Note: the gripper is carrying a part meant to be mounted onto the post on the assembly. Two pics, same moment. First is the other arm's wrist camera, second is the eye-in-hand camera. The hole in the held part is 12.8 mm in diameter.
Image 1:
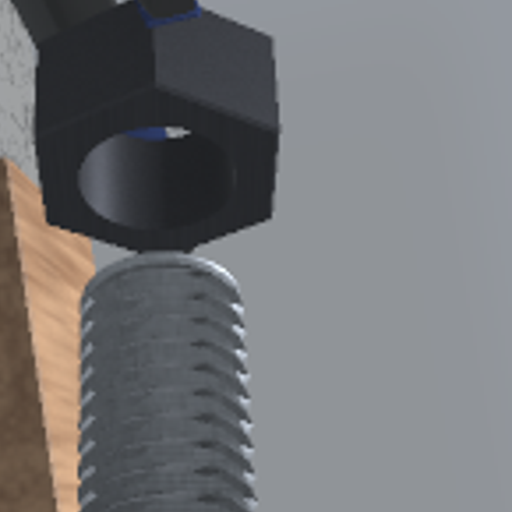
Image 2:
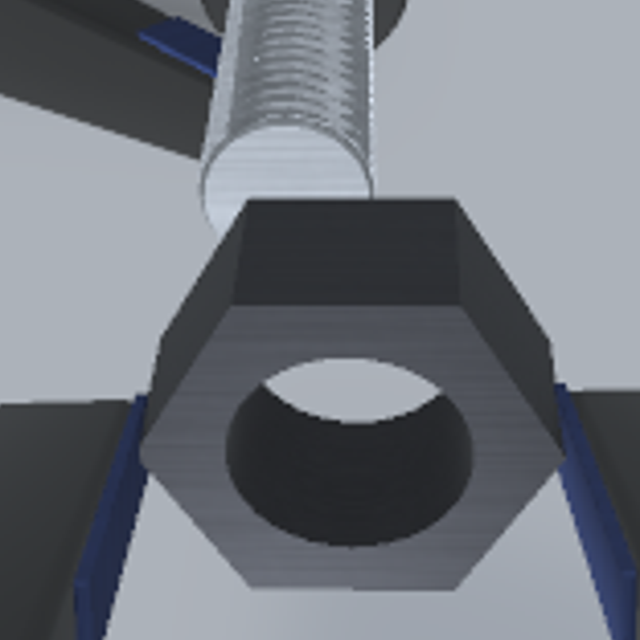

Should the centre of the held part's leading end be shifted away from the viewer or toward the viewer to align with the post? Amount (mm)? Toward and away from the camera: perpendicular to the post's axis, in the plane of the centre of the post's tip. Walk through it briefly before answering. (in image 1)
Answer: Image 1: leading end at (157, 181), post at (160, 298)
Image 2: leading end at (354, 335), post at (286, 197)
Let g be the gap along the axis, d the offset away from image 1's camera, and s the offset to the right in image 1
s ≈ 0.0 mm
In image 1 it looks 9.5 mm out along the axis: 0.81 g - 0.59 d = 9.5
In image 2 it looks 4.5 mm across the axis (right is positive): 0.99 d + 0.1 s = 4.5
Solving: g = 15.0 mm, d = 4.5 mm
=> 4.5 mm toward
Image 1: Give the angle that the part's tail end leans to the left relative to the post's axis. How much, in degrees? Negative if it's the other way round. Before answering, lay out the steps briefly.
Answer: Leading end at (157, 181)
10 mm back along its center line: (156, 90)
If it were straight, that would be at (155, 92)
The difference has a component of 1.0 px to the right
At about 11.74 px/mm, that's 1.0 / 11.74 = 0.1 mm
Its tail end leans asin(0.1 / 10) = 1° that way, so its leading end points to the left
=> -1
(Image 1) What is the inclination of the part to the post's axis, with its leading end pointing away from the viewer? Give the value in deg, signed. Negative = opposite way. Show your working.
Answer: Leading end at (157, 181)
10 mm back along its center line: (156, 90)
If it were straight, that would be at (155, 92)
The difference has a component of 2.1 px toward the viewer
At about 8.51 px/mm, that's 2.1 / 8.51 = 0.2 mm
Its tail end leans asin(0.2 / 10) = 1° that way, so its leading end points away from the viewer
=> 1
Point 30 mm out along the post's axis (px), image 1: (152, 11)
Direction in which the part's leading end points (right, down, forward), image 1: [0.01, 0.86, -0.52]
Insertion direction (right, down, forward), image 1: [0.02, 0.84, -0.54]
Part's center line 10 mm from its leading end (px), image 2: (349, 454)
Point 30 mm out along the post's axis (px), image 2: (261, 520)
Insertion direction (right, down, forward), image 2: [0.02, -0.49, 0.87]
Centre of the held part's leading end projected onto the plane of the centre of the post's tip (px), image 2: (355, 197)
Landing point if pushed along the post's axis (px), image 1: (162, 334)
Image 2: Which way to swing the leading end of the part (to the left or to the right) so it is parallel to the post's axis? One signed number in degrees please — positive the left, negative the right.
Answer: 1
